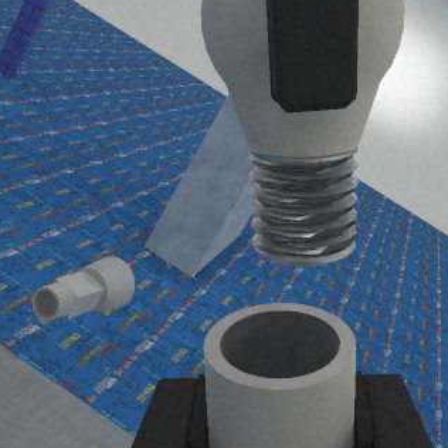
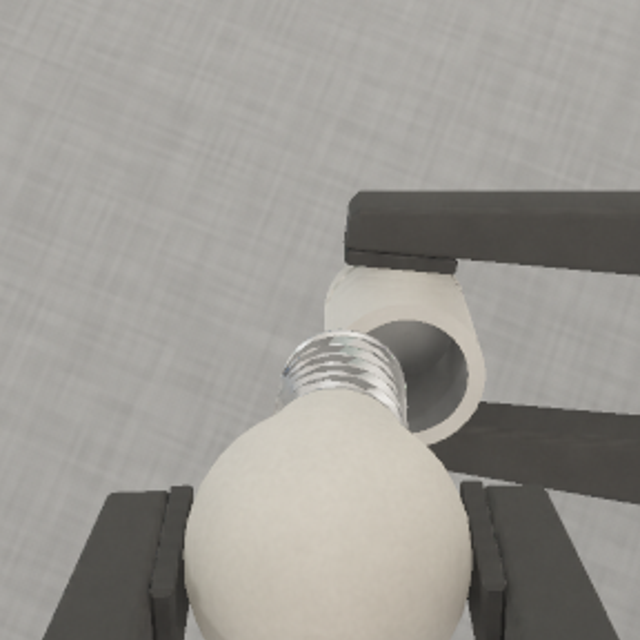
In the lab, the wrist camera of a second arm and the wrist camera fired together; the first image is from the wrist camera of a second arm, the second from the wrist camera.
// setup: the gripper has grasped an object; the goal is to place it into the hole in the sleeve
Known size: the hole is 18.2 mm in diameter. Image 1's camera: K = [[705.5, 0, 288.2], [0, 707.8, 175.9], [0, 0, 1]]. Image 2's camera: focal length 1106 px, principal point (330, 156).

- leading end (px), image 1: (304, 246)
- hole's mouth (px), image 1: (280, 341)
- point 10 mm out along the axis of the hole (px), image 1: (279, 283)
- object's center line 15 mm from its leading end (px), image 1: (303, 155)
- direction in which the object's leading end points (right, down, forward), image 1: [0.01, 0.96, 0.28]
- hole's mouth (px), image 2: (405, 377)
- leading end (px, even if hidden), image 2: (343, 384)
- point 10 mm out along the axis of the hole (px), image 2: (411, 413)
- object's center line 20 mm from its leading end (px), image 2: (335, 467)
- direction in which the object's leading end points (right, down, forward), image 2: [0.06, -0.28, 0.96]
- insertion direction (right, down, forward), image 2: [-0.01, -0.29, 0.96]
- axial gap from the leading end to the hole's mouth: 11.1 mm
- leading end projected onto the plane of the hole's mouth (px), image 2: (341, 346)
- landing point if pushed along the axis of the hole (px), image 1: (304, 308)
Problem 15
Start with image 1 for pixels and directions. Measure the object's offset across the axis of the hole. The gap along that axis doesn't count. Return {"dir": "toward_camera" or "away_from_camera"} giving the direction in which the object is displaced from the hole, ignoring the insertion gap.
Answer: {"dir": "away_from_camera"}
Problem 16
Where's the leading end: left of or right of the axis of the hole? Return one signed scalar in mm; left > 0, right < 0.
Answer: -3.8
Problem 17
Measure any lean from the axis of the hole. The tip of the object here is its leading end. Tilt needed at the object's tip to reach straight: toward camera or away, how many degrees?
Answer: Away, 4°
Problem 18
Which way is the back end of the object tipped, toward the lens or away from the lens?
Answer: Away from the lens
